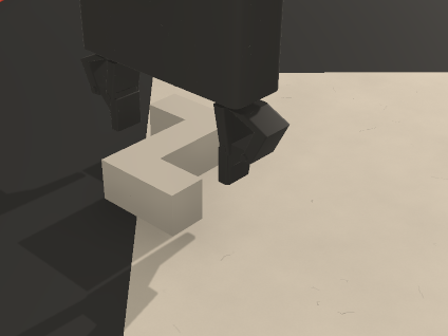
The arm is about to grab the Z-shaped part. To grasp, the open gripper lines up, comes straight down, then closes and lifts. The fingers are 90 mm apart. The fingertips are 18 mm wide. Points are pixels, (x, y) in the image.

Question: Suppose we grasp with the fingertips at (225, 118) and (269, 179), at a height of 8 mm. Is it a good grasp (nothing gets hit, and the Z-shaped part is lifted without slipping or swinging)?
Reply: No
